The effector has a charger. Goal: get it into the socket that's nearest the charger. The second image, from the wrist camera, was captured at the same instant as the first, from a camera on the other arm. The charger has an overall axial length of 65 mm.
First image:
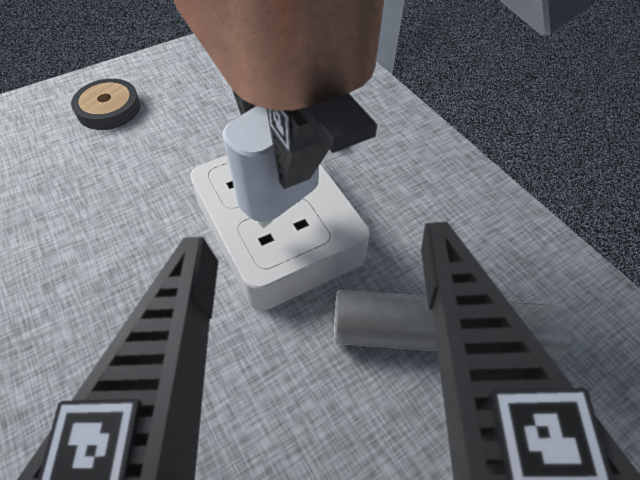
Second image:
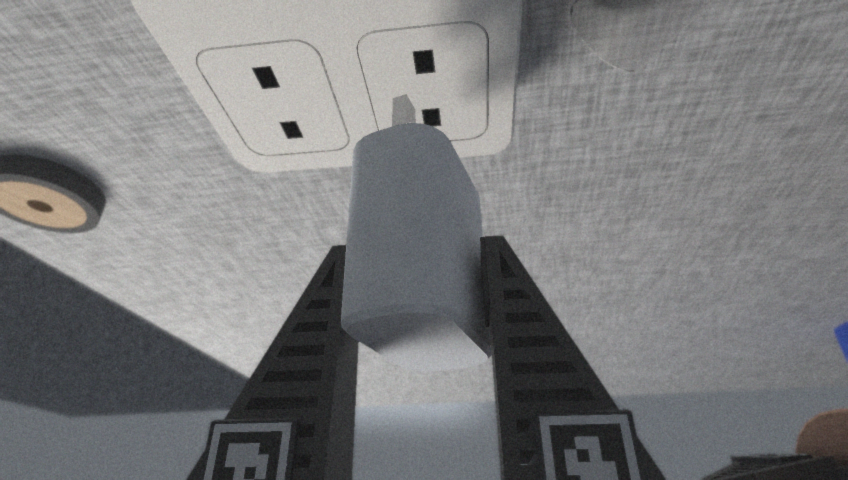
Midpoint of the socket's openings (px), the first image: (283, 232)
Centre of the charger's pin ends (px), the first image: (281, 211)
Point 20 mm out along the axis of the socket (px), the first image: (282, 209)
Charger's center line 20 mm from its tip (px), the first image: (278, 187)
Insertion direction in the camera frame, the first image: [-0.01, 0.58, 0.81]
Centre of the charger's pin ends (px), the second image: (419, 128)
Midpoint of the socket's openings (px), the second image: (428, 91)
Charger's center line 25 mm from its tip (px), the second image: (420, 200)
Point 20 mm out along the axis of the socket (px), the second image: (429, 141)
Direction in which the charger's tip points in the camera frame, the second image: [-0.01, -0.87, 0.49]
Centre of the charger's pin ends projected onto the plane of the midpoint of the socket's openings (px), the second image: (419, 91)
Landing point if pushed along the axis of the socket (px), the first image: (282, 228)
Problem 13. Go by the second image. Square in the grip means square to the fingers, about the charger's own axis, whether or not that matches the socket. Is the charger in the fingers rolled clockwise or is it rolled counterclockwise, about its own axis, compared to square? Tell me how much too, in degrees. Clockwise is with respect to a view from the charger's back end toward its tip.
16° counterclockwise
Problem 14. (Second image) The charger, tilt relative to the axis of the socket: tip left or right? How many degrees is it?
0°
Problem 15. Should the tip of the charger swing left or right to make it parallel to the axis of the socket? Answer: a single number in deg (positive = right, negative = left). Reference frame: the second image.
0
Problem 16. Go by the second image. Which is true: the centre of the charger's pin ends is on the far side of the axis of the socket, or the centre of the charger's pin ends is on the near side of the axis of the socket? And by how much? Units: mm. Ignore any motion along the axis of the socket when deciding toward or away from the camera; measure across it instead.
0.1 mm to the near side
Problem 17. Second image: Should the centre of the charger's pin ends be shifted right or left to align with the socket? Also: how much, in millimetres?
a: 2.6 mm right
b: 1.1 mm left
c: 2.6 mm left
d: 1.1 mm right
a
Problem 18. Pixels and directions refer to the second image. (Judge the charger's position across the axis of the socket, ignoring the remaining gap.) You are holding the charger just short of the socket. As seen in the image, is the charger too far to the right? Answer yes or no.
No
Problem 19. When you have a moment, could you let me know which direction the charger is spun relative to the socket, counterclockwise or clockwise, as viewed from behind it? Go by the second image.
Counterclockwise
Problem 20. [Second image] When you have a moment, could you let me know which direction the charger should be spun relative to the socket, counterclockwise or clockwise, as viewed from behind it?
Clockwise
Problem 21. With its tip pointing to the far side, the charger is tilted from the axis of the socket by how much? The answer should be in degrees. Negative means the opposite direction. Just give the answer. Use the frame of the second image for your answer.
-1
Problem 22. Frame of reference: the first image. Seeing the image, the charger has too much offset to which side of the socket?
The left
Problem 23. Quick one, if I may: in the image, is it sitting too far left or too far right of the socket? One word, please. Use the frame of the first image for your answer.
left
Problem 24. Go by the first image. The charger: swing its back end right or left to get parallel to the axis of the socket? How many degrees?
1° right
